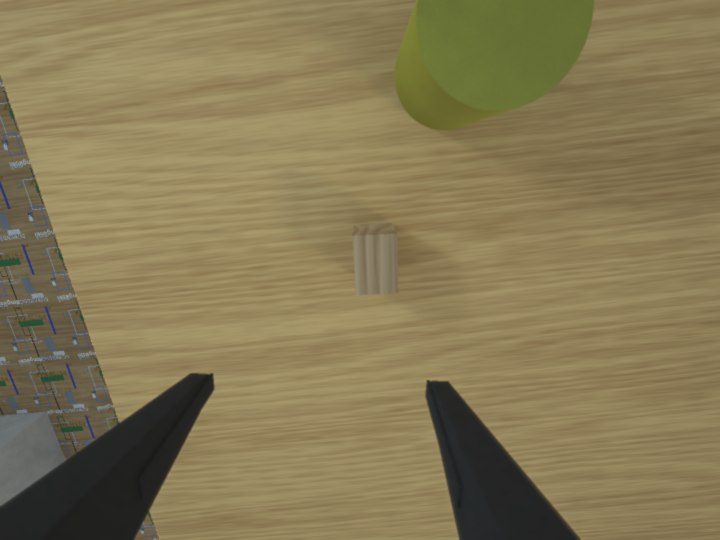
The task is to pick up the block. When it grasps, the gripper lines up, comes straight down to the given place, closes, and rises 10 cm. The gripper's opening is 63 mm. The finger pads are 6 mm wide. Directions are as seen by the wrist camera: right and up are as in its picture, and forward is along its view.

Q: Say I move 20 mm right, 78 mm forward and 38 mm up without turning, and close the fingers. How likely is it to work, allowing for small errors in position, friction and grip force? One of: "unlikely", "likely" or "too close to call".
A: too close to call
